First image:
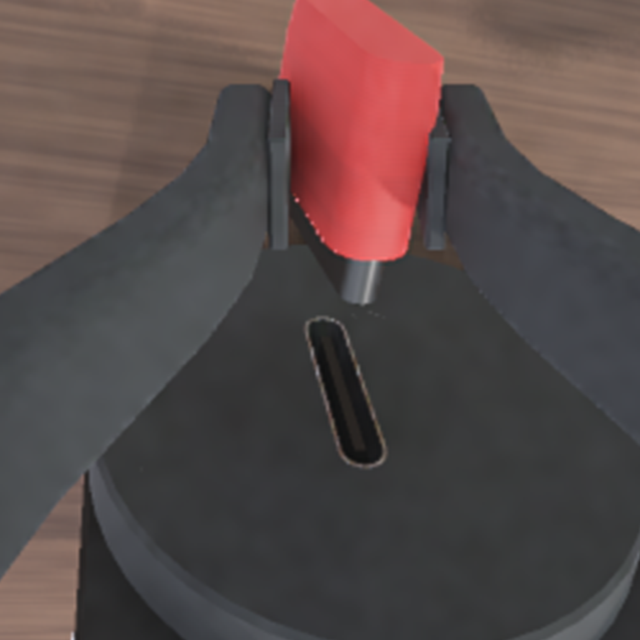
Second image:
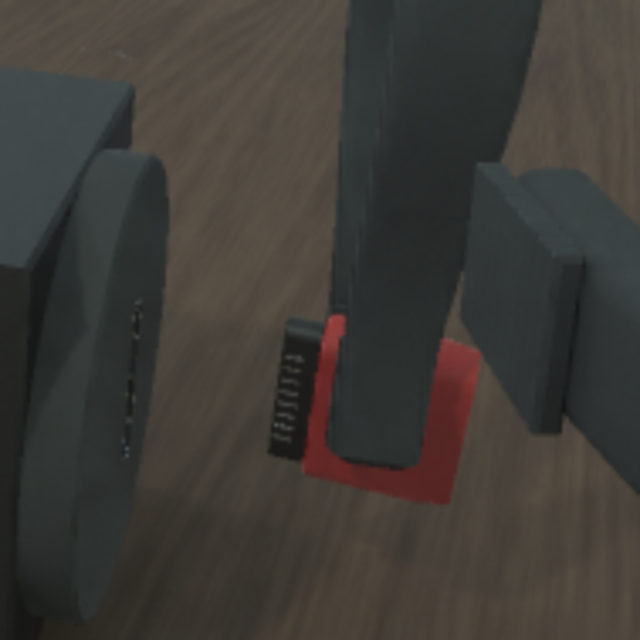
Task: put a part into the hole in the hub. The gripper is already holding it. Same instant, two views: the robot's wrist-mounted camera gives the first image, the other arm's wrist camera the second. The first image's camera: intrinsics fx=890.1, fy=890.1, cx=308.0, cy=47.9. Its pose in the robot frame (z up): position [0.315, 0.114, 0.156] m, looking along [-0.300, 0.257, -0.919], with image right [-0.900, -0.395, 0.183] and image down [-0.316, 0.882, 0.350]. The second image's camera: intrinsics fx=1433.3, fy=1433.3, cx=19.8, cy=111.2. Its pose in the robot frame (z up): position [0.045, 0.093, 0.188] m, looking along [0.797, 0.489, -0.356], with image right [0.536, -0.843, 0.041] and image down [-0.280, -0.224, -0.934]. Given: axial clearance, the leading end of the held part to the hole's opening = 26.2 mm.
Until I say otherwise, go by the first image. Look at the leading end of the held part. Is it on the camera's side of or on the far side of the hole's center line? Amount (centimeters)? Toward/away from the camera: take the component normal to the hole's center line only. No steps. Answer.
0.23 cm to the camera's side
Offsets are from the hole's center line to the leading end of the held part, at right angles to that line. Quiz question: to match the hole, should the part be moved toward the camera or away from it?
Away from it
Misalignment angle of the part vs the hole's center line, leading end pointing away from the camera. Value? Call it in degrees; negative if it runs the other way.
-3
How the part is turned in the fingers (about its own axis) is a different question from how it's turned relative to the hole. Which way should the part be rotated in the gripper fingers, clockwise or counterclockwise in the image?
Clockwise
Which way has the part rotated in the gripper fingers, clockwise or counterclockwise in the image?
Counterclockwise
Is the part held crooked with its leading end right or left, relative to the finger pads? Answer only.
Left
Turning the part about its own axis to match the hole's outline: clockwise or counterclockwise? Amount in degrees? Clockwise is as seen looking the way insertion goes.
9° clockwise
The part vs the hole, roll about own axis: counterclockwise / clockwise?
Counterclockwise
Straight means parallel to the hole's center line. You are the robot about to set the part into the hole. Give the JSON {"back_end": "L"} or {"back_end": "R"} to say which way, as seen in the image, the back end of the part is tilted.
{"back_end": "R"}
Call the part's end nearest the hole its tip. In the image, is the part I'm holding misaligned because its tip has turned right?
No
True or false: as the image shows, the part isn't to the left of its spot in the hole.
False
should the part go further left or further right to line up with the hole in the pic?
further right
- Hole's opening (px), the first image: (342, 384)
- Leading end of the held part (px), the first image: (321, 241)
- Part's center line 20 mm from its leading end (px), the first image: (346, 113)
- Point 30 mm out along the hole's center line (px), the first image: (366, 216)
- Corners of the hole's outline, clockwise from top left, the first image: (304, 320), (339, 319), (388, 462), (345, 465)
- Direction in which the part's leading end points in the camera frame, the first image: [-0.17, 0.94, 0.29]
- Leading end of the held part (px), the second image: (278, 386)
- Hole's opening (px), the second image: (131, 382)
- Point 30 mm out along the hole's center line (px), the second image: (295, 410)
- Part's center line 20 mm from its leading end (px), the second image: (388, 412)
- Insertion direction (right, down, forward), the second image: [-0.97, -0.13, 0.23]
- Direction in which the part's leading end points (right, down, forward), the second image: [-0.94, -0.18, 0.28]
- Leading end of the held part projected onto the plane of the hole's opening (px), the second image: (137, 362)
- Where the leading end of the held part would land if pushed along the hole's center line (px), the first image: (302, 388)
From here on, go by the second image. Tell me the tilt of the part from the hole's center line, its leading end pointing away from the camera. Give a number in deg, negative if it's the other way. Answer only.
3
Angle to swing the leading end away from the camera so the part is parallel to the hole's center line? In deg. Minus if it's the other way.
-3
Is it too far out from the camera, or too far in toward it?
Too far out from the camera, 5.1 mm.
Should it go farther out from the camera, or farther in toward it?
Farther in toward the camera, 5.1 mm.
